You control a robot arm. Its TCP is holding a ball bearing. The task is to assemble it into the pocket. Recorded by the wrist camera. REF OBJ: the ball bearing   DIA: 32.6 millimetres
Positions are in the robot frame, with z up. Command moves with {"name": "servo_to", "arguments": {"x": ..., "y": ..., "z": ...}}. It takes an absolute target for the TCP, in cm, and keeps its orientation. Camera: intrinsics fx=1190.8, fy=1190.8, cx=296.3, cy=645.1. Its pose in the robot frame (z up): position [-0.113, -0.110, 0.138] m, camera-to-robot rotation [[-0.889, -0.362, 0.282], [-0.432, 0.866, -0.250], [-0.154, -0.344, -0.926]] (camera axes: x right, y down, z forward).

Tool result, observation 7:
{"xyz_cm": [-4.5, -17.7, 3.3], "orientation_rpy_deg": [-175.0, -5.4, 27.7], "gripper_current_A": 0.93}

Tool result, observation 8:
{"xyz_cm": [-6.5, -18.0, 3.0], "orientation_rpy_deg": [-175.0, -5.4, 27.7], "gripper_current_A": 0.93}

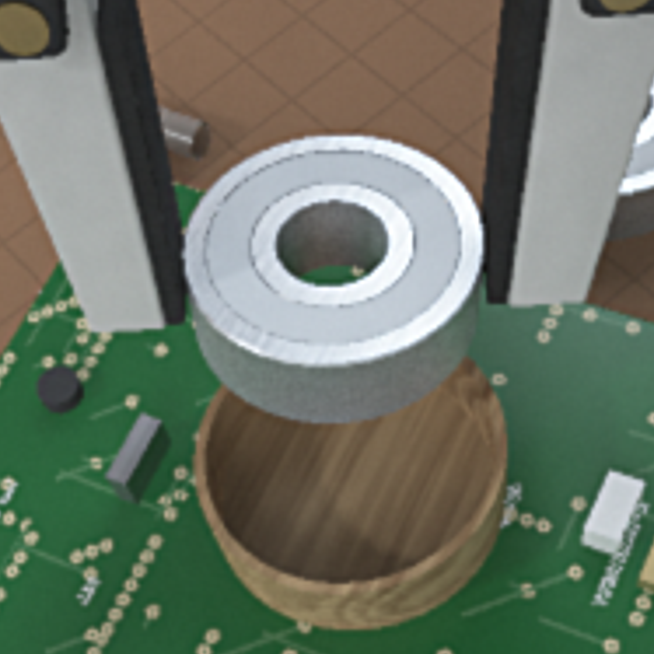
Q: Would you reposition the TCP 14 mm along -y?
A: {"name": "servo_to", "arguments": {"x": -6.5, "y": -19.4, "z": 3.0}}

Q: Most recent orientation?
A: [-175.0, -5.4, 27.7]
